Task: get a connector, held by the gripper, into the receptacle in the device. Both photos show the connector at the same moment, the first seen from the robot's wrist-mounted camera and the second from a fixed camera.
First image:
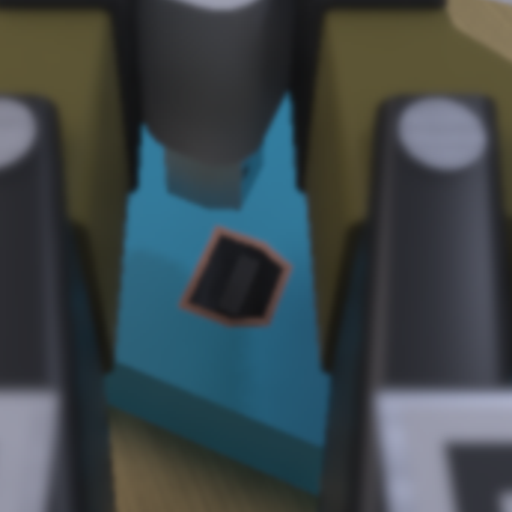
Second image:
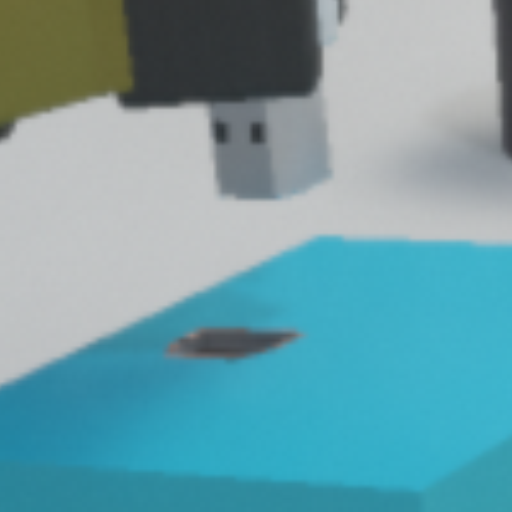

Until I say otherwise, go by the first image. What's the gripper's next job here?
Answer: Tilt the connector's upper end 3 degrees left, pivoting on its lower end. Move the connector 1 mm right and 4 mm towards the camera. Then slide it straight in.
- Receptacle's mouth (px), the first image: (238, 280)
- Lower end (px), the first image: (217, 175)
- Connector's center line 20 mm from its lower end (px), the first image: (217, 42)
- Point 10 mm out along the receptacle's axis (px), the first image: (235, 229)
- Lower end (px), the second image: (269, 187)
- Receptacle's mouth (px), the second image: (228, 343)
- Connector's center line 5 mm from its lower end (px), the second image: (262, 129)
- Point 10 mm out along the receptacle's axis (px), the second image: (217, 227)
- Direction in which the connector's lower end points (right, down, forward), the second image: [0.10, 0.95, 0.30]
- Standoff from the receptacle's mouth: 13 mm
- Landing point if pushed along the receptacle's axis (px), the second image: (282, 336)
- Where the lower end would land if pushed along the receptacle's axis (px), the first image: (223, 242)
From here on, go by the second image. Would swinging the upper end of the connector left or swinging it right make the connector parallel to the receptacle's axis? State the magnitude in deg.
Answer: Right, 1 degree
